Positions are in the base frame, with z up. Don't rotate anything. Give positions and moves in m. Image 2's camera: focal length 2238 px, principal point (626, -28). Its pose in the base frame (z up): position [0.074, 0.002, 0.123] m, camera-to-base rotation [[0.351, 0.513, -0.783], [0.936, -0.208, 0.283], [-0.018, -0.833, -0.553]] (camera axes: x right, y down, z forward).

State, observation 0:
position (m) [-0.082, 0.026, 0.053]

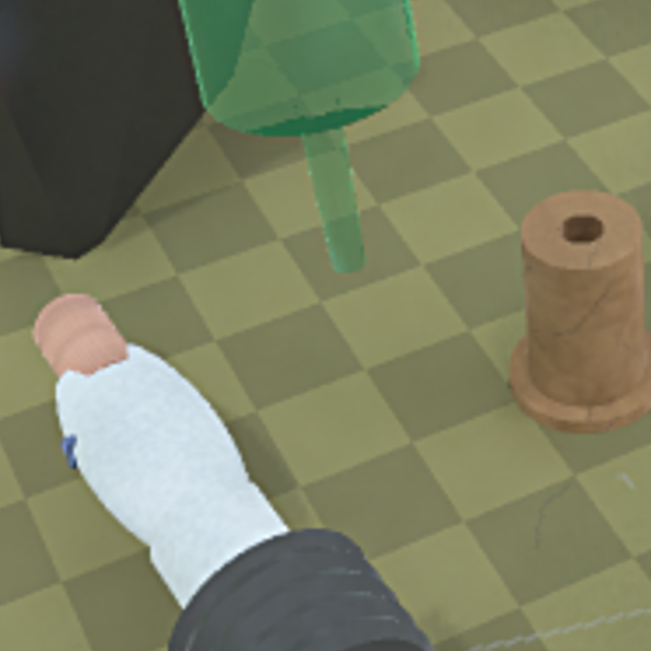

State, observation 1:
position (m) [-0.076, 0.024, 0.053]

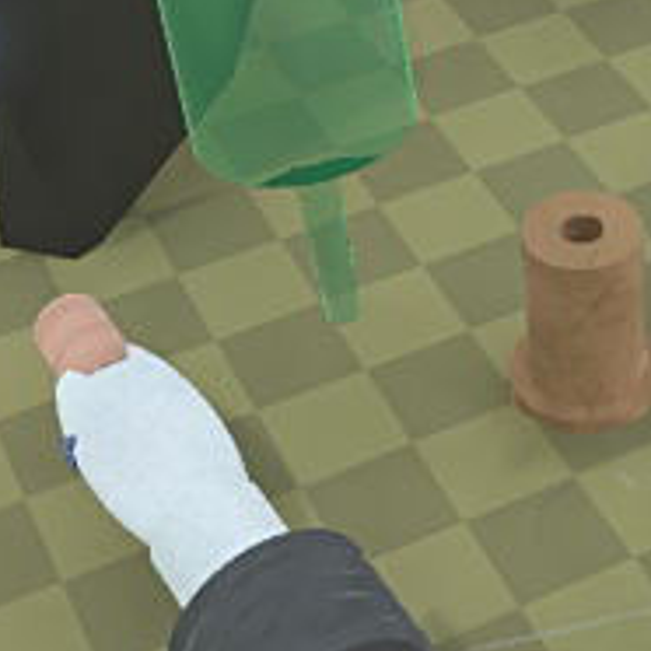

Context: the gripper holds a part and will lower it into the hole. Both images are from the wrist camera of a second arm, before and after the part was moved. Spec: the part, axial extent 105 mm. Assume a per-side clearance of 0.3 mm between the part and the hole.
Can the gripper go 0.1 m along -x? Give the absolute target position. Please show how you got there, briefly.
Now at [-0.076, 0.024, 0.053]
Move by [-0.100, 0.000, 0.000]
x: -0.076 - 0.100 = -0.176
y: 0.024 + 0.000 = 0.024
z: 0.053 + 0.000 = 0.053
Answer: [-0.176, 0.024, 0.053]
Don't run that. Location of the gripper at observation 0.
[-0.082, 0.026, 0.053]
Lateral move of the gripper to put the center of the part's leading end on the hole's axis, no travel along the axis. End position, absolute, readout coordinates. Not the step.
[-0.089, 0.050, 0.053]
